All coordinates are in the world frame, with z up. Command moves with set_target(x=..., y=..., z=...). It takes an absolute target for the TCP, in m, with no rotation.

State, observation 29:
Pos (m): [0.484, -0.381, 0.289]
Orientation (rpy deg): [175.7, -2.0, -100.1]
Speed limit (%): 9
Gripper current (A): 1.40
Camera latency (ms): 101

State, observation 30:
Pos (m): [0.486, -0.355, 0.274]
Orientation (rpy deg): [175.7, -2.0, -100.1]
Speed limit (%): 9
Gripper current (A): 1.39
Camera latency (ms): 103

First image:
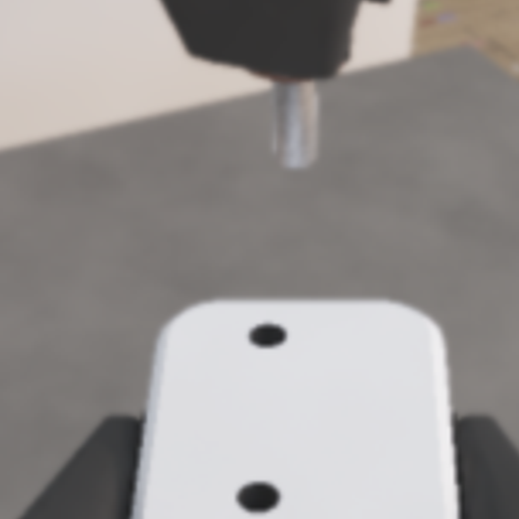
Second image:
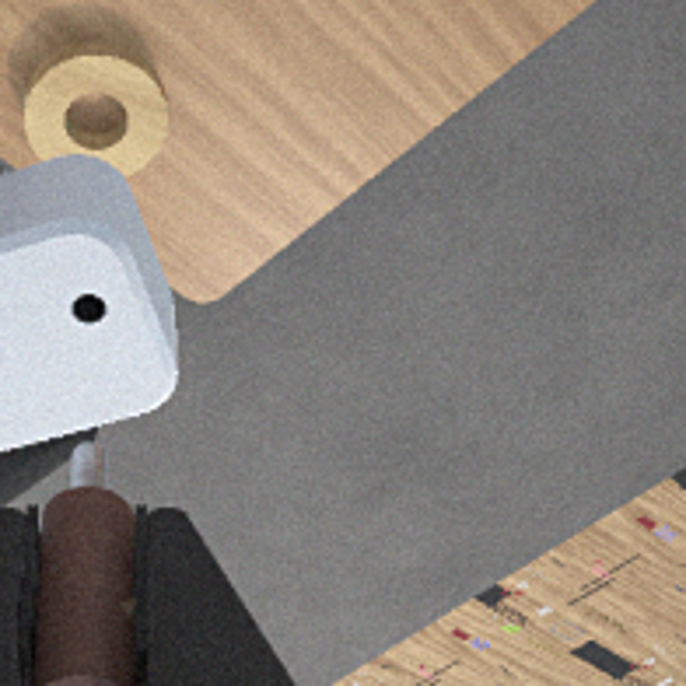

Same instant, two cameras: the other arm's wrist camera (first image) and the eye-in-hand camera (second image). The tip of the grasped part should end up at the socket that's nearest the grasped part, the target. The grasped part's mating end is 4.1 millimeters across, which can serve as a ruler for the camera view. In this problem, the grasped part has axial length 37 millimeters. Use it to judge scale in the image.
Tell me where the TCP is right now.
[0.486, -0.355, 0.274]

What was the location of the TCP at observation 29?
[0.484, -0.381, 0.289]
